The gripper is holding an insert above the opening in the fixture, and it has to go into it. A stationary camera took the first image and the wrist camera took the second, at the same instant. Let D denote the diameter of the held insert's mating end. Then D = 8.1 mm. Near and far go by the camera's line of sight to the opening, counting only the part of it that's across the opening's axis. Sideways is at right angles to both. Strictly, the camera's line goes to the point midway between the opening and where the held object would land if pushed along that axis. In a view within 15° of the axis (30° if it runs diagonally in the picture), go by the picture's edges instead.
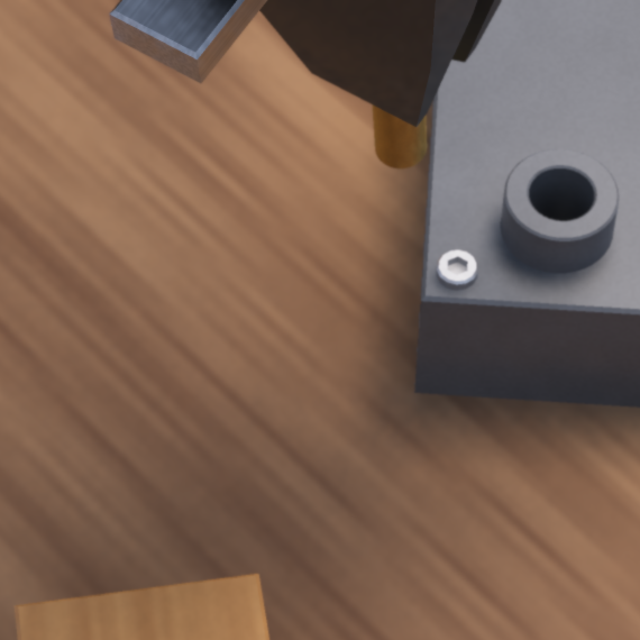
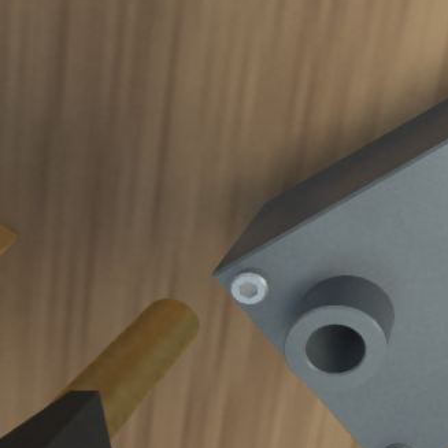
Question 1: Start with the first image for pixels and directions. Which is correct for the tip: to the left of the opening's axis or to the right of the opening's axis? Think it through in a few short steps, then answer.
Tip at [400, 146], opening at [561, 193]
Gap along the axis ≈ 16.3 mm
Pushed straight in, it lands at [397, 209]
Its miss has a component of 161.9 px left
Scale that way ≈ 6.27 px/mm
Offset = 161.9 / 6.27 = 25.8 mm
=> left
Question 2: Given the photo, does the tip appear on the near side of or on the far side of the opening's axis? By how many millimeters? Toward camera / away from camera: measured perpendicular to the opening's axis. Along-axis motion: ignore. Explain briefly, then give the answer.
The first image: tip at [400, 146], opening at [561, 193]
The second image: tip at [171, 323], opening at [335, 350]
Let g be the gap along the axis, d the offset away from the first image's camera, and s the offset to the right in the first image
s ≈ -25.8 mm
In the first image it looks 3.8 mm out along the axis: 0.6 g + 0.8 d + 0.04 s = 3.8
In the second image it looks 1.3 mm out along the axis: 0.66 g - 0.55 d + 0.5 s = 1.3
Solving: g = 16.3 mm, d = -6.2 mm
=> near side, 6.2 mm
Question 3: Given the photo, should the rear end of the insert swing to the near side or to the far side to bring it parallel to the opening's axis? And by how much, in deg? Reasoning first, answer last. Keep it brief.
Tip at [400, 146]
10 mm back along its center line: [399, 110]
If it were straight, that would be at [403, 106]
The difference has a component of 4.5 px to the near side
At about 5.21 px/mm, that's 4.5 / 5.21 = 0.9 mm
Its rear end leans asin(0.9 / 10) = 5° that way, so its tip points to the far side
=> far side, 5°
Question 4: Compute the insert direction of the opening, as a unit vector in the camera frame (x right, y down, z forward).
[0.02, 0.53, 0.85]
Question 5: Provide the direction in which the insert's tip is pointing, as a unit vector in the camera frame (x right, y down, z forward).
[0.09, 0.45, 0.89]
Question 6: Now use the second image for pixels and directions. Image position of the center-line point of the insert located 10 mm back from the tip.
[122, 376]
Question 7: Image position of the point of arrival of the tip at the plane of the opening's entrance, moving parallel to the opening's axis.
[220, 258]
